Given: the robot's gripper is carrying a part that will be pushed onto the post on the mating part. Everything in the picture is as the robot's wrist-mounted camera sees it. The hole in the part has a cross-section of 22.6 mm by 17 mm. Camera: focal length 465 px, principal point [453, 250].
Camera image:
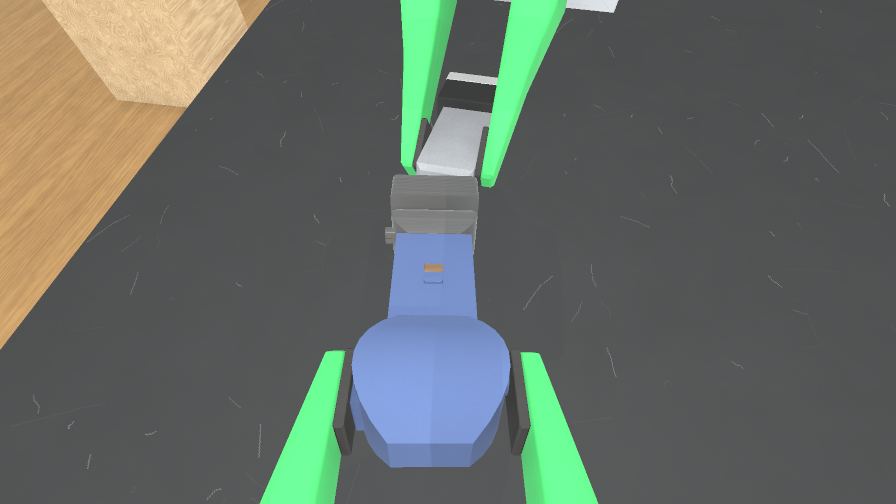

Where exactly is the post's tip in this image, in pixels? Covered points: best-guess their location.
[443, 187]
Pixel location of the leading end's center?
[434, 201]
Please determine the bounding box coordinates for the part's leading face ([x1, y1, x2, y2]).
[392, 173, 477, 227]
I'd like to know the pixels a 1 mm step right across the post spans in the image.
2.7
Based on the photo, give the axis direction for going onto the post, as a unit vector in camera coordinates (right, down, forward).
[0.20, -0.67, 0.71]
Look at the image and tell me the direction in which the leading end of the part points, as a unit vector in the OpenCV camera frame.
[-0.02, -0.69, 0.72]
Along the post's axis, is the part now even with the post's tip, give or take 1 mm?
no
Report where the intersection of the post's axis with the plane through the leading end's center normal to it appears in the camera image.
[436, 203]
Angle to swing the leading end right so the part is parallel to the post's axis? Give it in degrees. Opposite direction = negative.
12
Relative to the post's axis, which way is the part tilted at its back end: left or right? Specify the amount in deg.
12 degrees right
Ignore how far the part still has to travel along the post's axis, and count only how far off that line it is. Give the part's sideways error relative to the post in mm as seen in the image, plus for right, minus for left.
-0.8 mm
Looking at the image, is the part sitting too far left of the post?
Yes
